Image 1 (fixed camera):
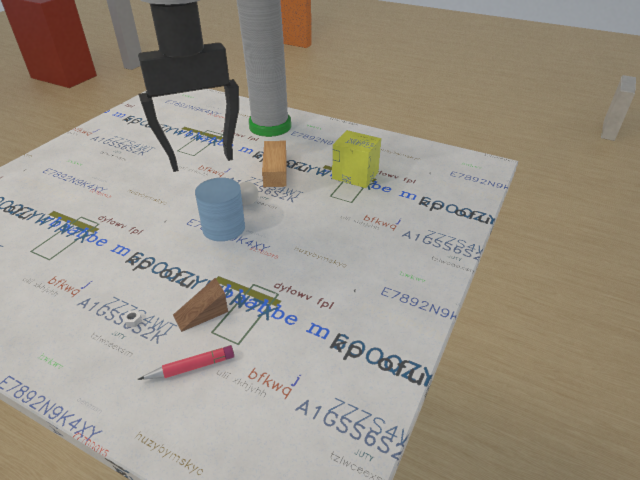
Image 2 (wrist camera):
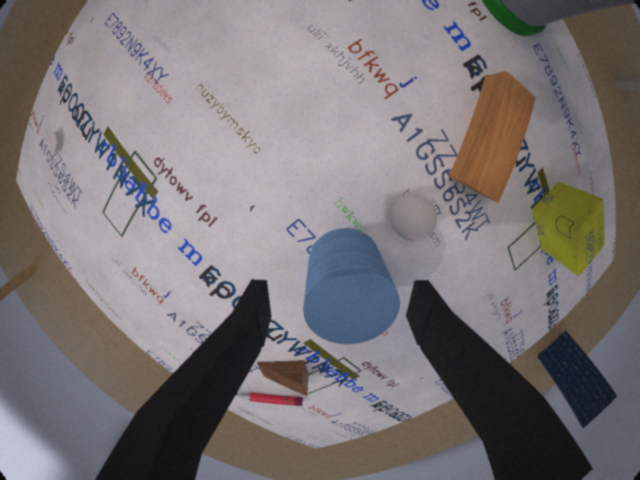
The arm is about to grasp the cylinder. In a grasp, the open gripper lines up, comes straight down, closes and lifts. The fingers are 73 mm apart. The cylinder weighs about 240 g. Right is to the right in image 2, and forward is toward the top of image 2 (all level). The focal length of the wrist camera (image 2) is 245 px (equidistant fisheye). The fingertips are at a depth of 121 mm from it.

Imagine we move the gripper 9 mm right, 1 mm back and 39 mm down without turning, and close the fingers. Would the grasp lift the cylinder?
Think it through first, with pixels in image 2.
Open fingertips: (294, 264) and (404, 265)
Their height above the table: 66 mm
Way in: clear.
The fingers overlap it by 7 mm from their tips.
They meet a corner or a slope.
That's too steep for friction to hold.
Answer: No
